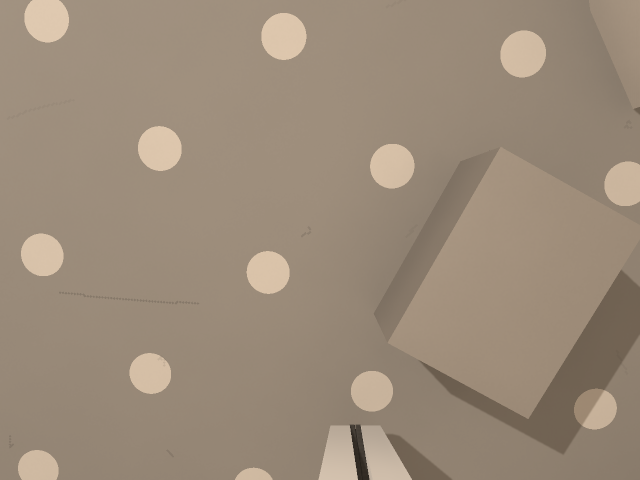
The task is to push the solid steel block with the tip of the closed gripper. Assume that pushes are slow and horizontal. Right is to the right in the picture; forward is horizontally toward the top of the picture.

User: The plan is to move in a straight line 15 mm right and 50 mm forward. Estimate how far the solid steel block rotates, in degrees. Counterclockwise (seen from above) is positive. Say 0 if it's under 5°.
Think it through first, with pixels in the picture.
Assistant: The push goes from (354, 432) to (400, 293).
In the picture, it goes mostly up.
The center of mass is at (490, 277). Projected to the push's height, it's at (481, 273).
The push's line passes left of the center of mass.
Pushing up, left of the center of mass, turns it clockwise.
Answer: -19
